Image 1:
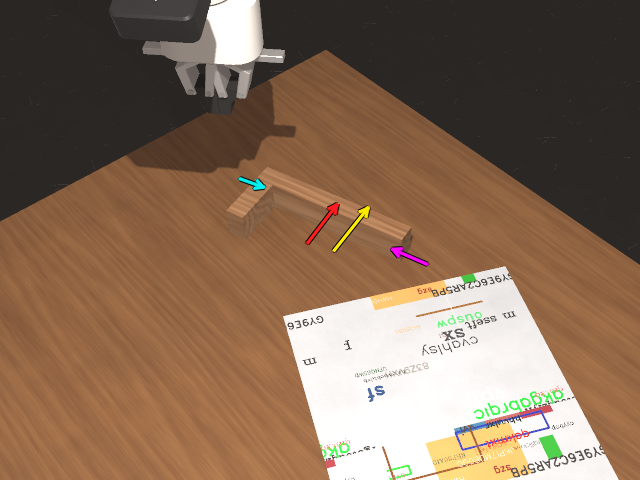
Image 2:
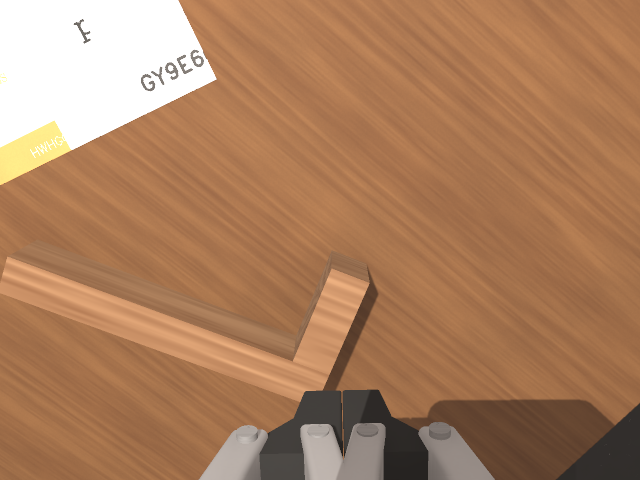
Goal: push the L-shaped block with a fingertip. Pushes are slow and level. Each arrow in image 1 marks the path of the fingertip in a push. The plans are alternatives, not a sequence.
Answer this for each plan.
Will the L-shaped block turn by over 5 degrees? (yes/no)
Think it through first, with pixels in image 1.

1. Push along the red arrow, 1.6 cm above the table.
Center of mass: (312, 211)
Path: (307, 242) to (336, 204)
Looking along the push, its line passes 1.6 cm right of the center of mass.
Pushing on the right turns it counterclockwise.
Answer: yes

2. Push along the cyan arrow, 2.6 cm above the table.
Center of mass: (312, 211)
Path: (240, 178) to (263, 187)
The line of the push goes through the center of mass.
That leaves almost no lever to turn it.
Answer: no

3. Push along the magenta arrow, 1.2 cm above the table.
Center of mass: (312, 211)
Path: (426, 264) to (392, 249)
The line of the push goes through the center of mass.
That leaves almost no lever to turn it.
Answer: no
